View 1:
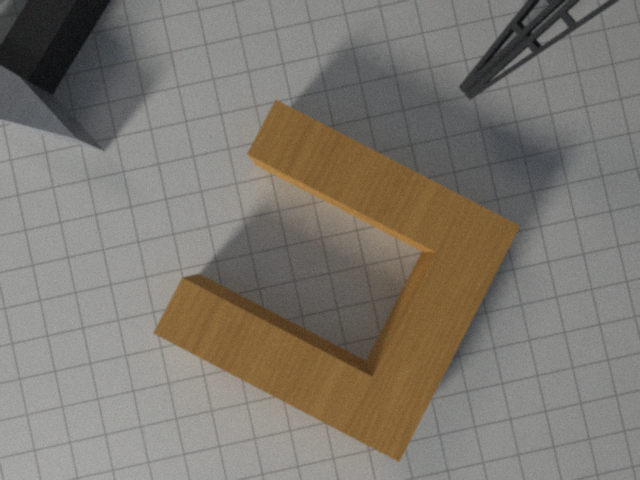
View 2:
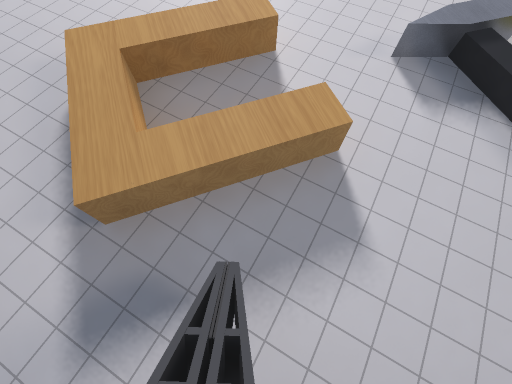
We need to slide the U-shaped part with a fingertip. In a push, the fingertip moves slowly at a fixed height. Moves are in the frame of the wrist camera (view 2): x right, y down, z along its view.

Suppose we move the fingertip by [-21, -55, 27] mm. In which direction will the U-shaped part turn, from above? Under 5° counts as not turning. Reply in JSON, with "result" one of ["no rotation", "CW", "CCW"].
{"result": "no rotation"}

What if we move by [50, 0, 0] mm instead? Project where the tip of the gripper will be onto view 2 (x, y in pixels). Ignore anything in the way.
[363, 280]

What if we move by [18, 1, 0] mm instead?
[276, 282]

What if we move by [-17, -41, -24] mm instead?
[156, 162]

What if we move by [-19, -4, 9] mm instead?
[183, 261]

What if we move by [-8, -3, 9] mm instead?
[211, 264]

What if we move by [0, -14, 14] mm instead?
[231, 234]
